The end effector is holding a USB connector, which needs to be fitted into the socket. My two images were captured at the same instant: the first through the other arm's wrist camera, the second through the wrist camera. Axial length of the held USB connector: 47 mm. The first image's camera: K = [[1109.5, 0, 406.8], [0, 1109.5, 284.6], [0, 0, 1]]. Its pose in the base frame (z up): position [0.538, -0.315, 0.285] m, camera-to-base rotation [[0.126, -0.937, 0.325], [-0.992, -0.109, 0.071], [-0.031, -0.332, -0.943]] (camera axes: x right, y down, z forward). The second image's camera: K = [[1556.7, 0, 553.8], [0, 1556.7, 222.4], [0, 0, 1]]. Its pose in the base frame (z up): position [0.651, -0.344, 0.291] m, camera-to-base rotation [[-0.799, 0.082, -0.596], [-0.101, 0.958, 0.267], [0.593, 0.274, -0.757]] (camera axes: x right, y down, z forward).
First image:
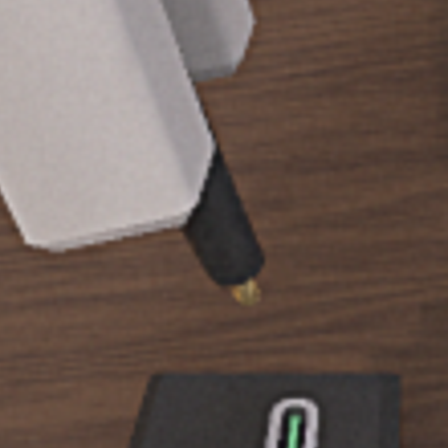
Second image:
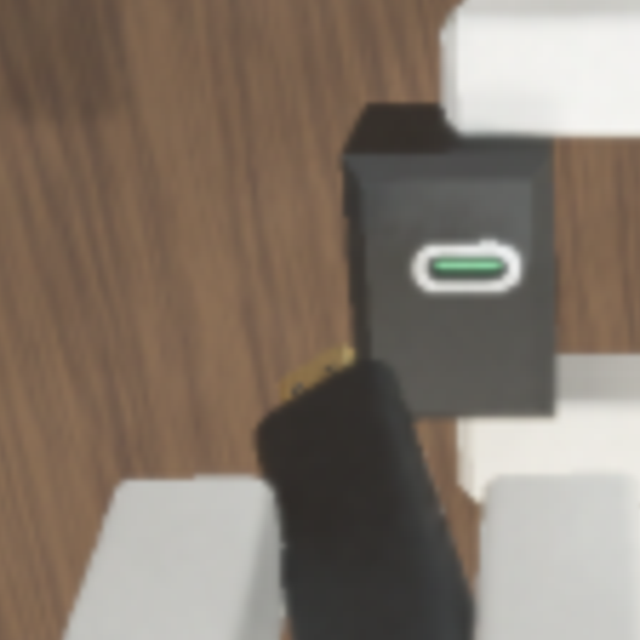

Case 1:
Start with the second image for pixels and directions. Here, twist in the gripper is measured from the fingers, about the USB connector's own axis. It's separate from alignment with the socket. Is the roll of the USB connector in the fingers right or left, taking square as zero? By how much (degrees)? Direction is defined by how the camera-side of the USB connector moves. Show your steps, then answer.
Across its leading end, its midline runs from (280, 390) to (350, 347)
Square in the fingers, that would run from (274, 376) to (355, 362)
So it's rolled about 26° left
Answer: left, 26°
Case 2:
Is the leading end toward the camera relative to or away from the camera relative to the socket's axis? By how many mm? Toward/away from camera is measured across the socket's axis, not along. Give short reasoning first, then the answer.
The second image: leading end at (315, 369), socket at (466, 268)
The first image: leading end at (240, 283), socket at (292, 431)
Let g be the gap along the axis, d the offset away from the second image's camera, and s the offset to the right in the second image
s ≈ -12.3 mm
In the second image it looks 12.4 mm out along the axis: 0.35 g + 0.93 d + 0.1 s = 12.4
In the first image it looks 17.8 mm out along the axis: 0.75 g + 0.27 d - 0.6 s = 17.8
Solving: g = 10.0 mm, d = 10.9 mm
Answer: away, 10.9 mm
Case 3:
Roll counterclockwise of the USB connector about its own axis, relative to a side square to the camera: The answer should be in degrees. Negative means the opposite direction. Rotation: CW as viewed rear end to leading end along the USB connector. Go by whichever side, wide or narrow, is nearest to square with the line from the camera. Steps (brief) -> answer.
Across its leading end, its midline runs from (280, 390) to (350, 347)
Square to the camera, that would run from (275, 380) to (355, 358)
So it's rolled about 19° counterclockwise
Answer: +19
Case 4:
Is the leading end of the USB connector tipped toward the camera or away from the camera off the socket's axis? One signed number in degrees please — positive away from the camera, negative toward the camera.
-5
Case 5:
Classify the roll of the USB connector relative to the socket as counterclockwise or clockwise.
counterclockwise
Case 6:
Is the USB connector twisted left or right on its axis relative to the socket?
left
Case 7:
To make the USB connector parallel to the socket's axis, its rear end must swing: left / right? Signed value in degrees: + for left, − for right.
+18
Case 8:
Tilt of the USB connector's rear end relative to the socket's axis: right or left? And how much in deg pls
right, 18°
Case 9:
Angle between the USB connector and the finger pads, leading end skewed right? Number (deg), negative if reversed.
-16
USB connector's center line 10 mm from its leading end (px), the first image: (214, 226)
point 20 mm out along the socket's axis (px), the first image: (281, 282)
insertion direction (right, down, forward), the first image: [0.00, 0.83, 0.56]
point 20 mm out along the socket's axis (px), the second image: (455, 342)
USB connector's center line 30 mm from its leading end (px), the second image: (366, 560)
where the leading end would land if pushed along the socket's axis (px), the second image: (328, 331)
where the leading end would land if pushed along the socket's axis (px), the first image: (246, 349)
